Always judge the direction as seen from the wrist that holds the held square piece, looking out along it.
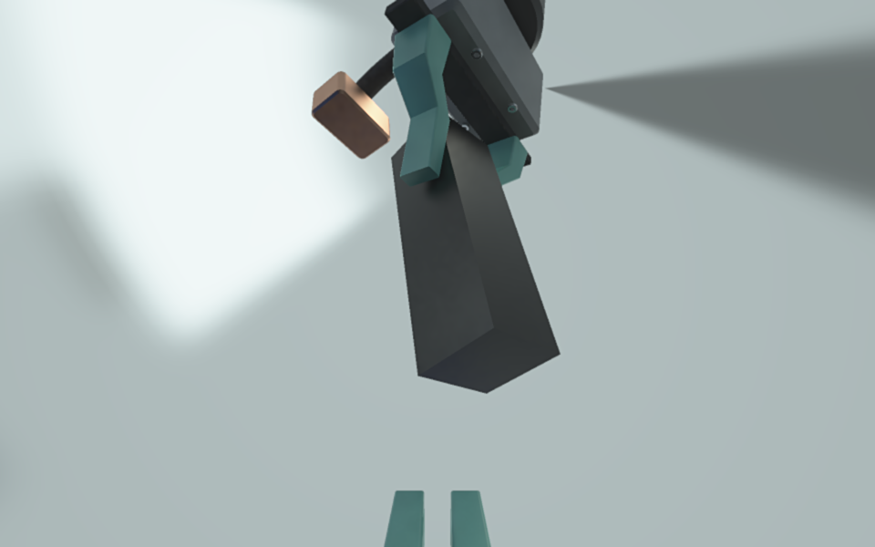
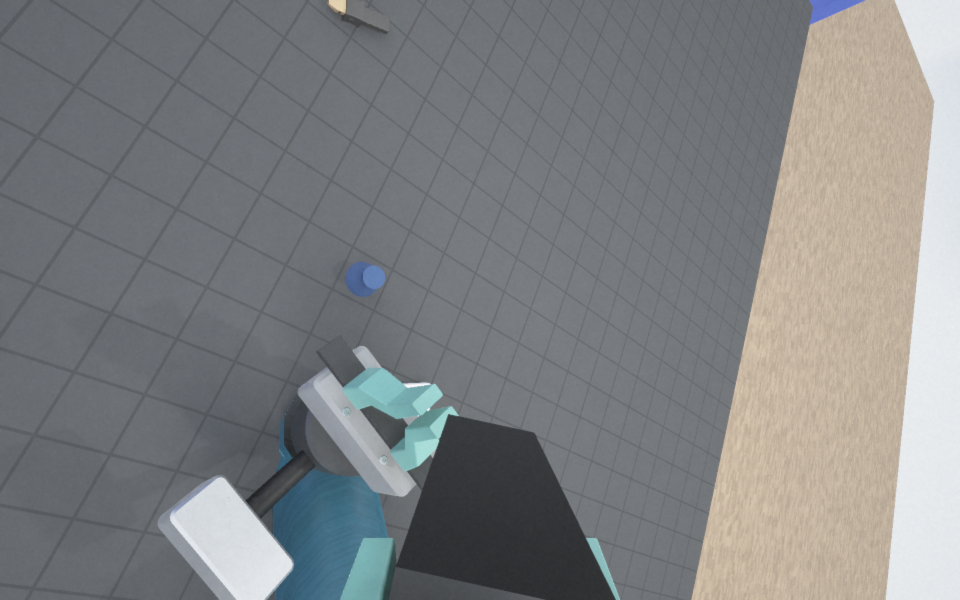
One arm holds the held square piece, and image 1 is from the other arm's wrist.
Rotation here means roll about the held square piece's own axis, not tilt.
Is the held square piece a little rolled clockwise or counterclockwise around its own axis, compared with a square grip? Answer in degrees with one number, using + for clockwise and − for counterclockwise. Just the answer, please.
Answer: 12
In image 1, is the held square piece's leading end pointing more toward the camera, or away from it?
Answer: Toward
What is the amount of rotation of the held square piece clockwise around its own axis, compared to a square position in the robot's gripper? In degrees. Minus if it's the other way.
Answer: 12
